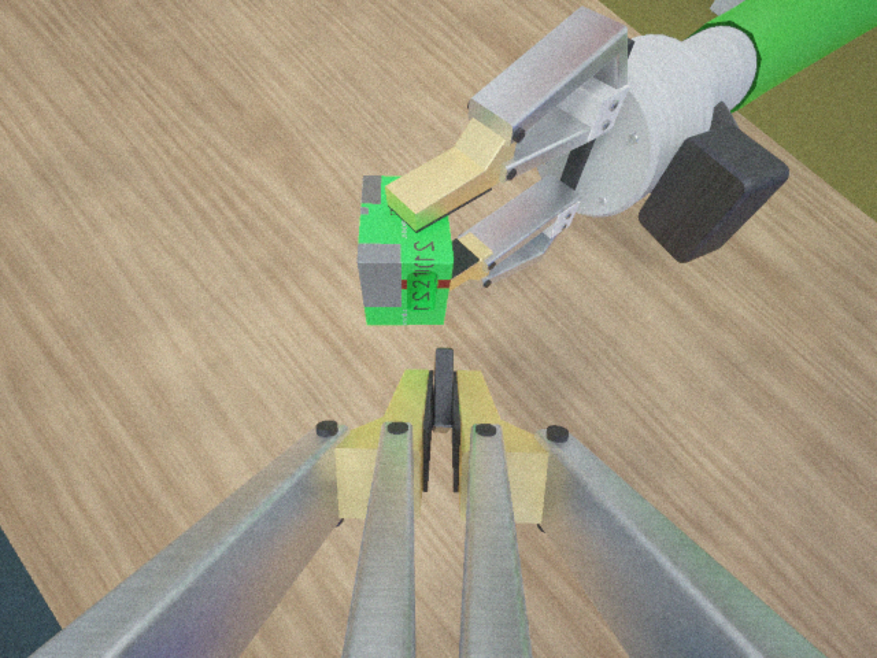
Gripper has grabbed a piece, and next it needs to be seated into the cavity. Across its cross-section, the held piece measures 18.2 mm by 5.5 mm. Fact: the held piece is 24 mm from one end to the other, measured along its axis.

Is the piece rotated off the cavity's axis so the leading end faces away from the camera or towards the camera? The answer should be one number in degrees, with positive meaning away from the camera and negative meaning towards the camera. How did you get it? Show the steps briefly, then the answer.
If it were straight, the piece would be seen about 62° from end-on
It's seen about 73° from end-on
Its back end leans 73 - 62 = 11° away from the camera, so its leading end points towards the camera
Answer: -11

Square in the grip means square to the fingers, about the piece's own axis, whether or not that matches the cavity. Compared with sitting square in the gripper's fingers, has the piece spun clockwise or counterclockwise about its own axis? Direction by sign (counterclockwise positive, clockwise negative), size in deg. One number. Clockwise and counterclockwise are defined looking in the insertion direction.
-3
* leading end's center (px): (443, 355)
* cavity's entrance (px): (421, 292)
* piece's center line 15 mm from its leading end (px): (442, 401)
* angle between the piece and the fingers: 54 degrees
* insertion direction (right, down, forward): [-0.06, -0.84, 0.54]
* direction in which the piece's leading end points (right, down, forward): [0.02, -0.94, 0.35]
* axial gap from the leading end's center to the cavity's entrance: 26.8 mm
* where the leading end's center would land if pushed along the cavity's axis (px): (438, 290)
